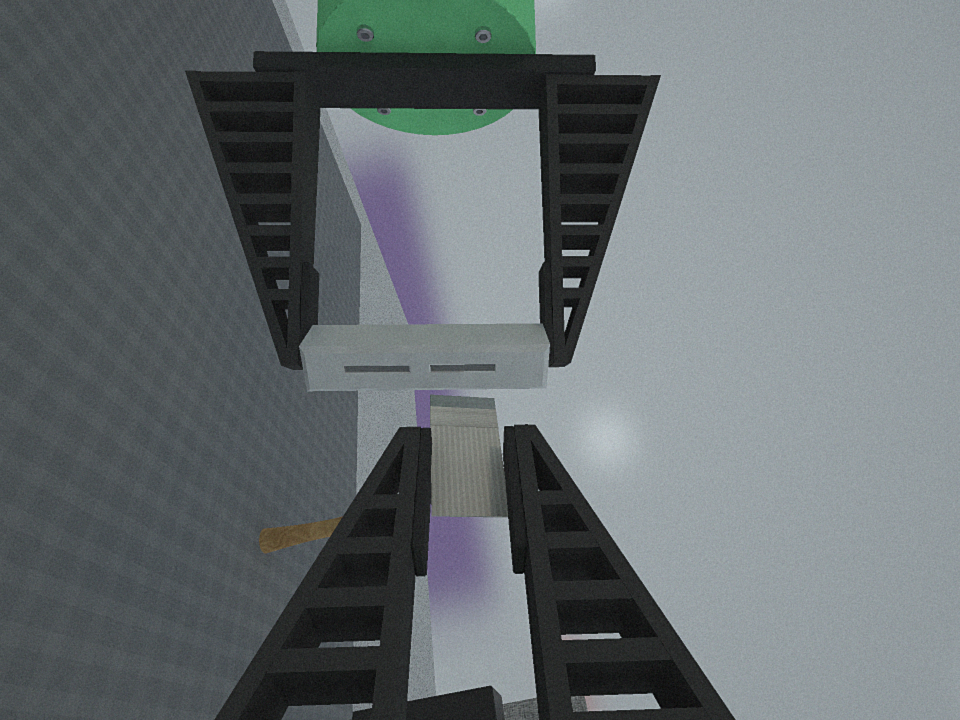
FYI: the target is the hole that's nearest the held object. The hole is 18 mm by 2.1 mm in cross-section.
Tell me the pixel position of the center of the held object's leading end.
[462, 397]

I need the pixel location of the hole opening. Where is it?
[462, 368]

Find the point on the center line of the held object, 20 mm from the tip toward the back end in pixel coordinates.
[467, 461]

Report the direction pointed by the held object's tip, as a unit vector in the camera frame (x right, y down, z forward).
[-0.08, -0.68, 0.73]

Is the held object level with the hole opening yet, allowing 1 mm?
no

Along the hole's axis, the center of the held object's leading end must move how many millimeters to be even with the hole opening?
11.7 mm

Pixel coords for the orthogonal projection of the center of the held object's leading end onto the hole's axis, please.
[462, 390]

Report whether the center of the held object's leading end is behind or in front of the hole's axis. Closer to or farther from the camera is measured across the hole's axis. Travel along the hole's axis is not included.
behind

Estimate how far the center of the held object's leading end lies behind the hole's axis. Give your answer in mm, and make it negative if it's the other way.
2.2

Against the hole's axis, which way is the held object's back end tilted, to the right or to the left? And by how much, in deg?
right, 3°

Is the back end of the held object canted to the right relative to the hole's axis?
yes

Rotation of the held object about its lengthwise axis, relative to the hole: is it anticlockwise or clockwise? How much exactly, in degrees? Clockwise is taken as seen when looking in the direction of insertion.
clockwise, 8°

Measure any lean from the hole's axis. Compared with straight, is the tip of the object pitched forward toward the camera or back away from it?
The tip is pitched forward toward the camera.

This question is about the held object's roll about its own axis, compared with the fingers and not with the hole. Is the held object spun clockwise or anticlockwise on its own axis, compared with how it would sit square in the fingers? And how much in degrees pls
clockwise, 9°
